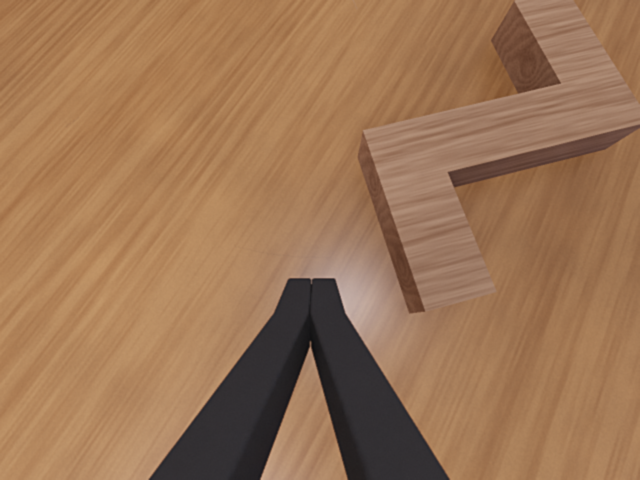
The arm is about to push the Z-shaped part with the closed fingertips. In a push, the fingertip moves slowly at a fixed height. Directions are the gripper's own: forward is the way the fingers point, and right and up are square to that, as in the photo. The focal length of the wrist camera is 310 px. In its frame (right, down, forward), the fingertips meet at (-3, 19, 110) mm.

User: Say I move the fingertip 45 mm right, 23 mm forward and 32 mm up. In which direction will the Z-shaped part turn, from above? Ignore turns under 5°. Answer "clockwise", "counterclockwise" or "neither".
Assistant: neither

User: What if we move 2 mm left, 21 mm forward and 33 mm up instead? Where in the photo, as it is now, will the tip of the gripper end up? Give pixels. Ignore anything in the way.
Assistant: (307, 190)

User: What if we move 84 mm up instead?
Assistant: (306, 14)
